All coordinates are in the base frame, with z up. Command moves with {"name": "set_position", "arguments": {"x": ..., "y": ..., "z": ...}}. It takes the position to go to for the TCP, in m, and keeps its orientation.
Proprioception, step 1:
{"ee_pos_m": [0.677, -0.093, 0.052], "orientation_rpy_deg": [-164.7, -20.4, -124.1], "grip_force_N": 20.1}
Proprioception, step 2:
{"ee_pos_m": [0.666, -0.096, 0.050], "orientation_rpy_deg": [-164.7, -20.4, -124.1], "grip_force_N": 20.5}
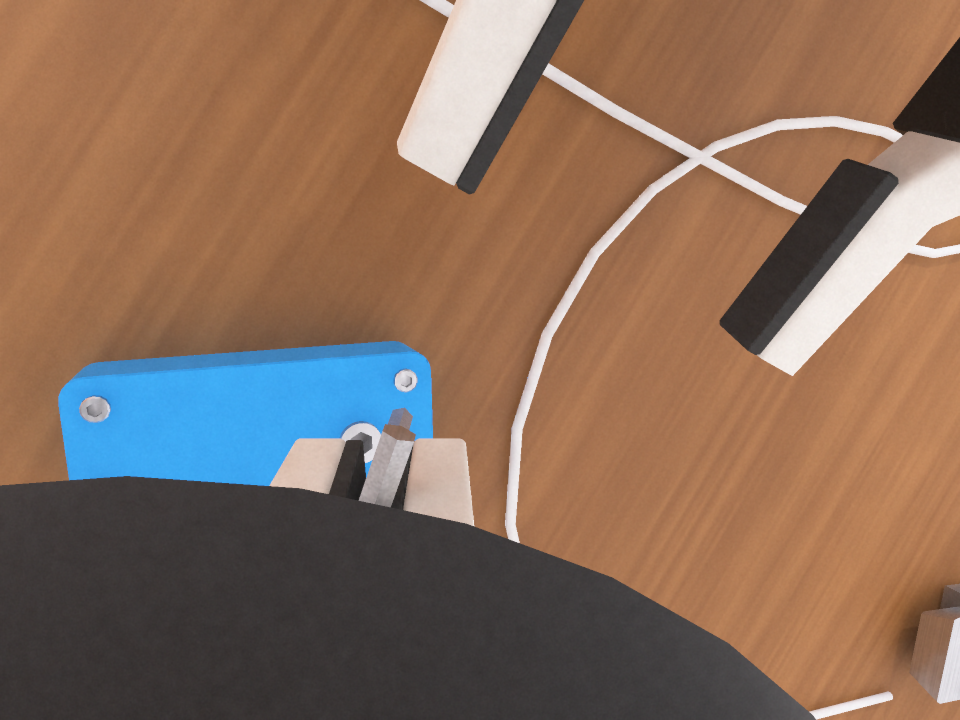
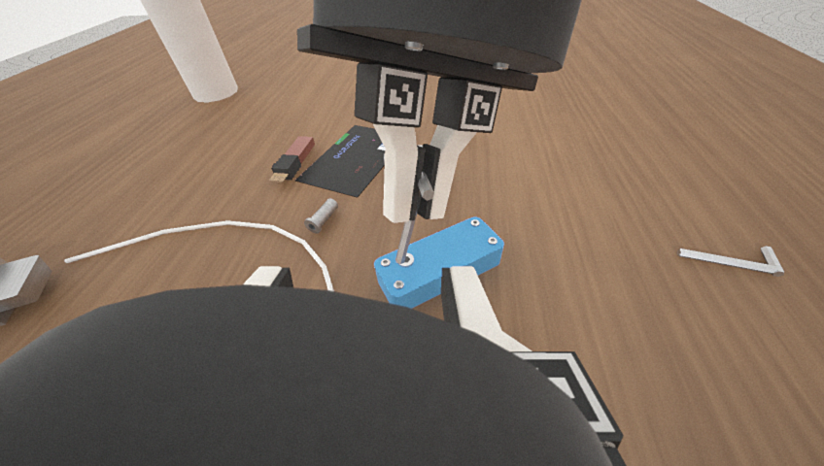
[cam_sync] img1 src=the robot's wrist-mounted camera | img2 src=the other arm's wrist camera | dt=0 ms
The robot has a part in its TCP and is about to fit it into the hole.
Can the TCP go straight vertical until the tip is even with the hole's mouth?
{"name": "set_position", "arguments": {"x": 0.666, "y": -0.096, "z": 0.040}}
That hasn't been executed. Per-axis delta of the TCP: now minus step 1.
[-0.011, -0.003, -0.002]
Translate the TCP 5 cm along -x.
{"name": "set_position", "arguments": {"x": 0.616, "y": -0.096, "z": 0.050}}
